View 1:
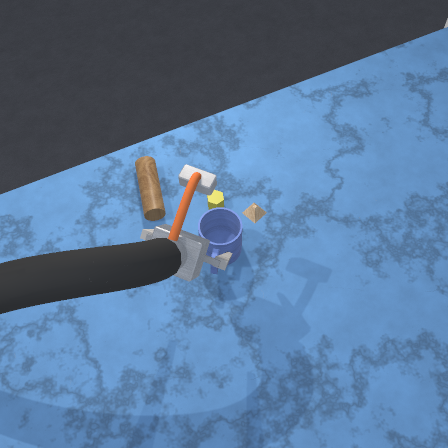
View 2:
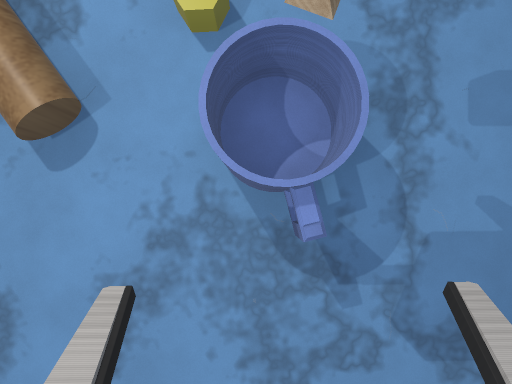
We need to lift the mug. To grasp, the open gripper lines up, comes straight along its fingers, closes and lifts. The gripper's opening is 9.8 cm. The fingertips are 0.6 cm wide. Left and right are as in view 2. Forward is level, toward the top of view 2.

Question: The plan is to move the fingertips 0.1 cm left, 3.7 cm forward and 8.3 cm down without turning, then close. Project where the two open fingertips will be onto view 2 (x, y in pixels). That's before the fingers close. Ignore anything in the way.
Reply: (182, 186) and (366, 183)

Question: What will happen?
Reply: It's held firmly, and lifts cleanly.
